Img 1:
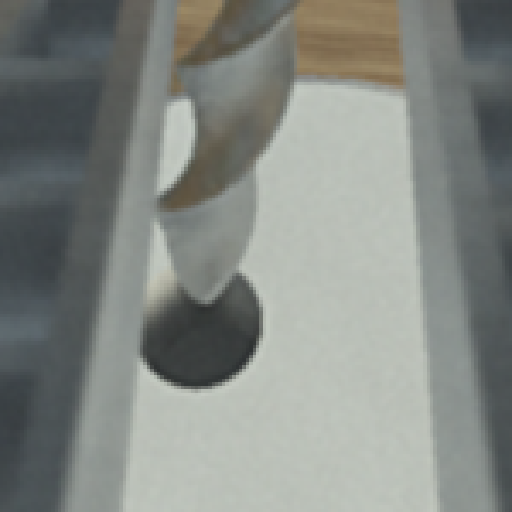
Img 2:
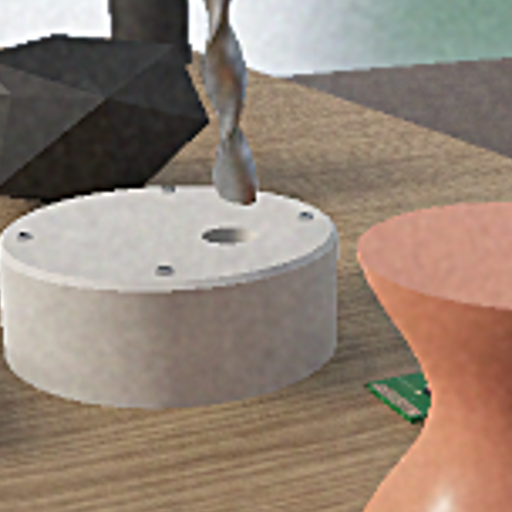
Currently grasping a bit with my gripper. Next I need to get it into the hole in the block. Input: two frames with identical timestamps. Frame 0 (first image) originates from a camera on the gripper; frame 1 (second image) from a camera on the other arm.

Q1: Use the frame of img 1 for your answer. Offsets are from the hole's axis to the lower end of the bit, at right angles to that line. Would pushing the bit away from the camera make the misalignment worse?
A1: Yes
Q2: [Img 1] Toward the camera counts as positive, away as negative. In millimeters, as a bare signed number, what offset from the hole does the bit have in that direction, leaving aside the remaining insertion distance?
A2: -4
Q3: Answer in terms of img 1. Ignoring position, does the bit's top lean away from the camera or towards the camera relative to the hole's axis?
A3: Away
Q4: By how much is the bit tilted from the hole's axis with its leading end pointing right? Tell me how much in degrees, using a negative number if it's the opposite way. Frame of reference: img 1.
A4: -12
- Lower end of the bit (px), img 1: (192,256)
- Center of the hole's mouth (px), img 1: (198,323)
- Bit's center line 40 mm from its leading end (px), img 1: (237,65)
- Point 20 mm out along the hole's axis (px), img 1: (184,271)
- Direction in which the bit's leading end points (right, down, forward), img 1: [-0.16, 0.64, 0.75]
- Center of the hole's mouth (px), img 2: (229,235)
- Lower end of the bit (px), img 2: (236,198)
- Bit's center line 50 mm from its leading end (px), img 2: (217,13)
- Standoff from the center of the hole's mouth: 11 mm
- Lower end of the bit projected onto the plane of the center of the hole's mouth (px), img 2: (237,239)
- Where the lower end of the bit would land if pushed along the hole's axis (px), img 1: (199,284)
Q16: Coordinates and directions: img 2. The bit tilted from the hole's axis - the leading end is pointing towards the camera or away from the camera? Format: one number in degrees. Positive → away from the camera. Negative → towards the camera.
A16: 12
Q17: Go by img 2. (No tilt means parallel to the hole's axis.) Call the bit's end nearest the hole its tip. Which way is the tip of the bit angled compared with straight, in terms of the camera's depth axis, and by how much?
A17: Away from the camera, 12°
